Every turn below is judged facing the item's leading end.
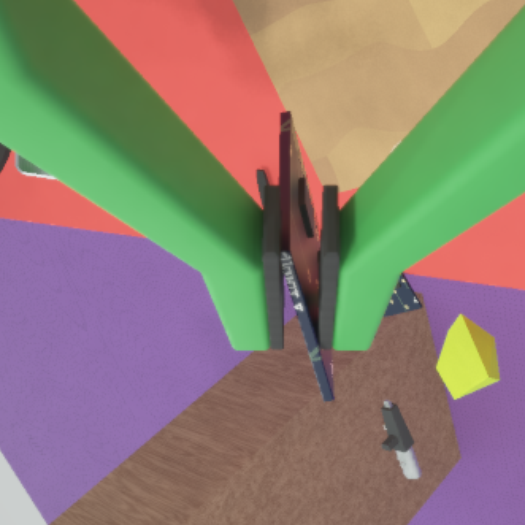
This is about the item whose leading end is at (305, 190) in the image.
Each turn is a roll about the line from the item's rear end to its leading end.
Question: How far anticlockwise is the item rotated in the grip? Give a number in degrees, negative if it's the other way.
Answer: -12
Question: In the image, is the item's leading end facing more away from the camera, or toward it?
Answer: Away
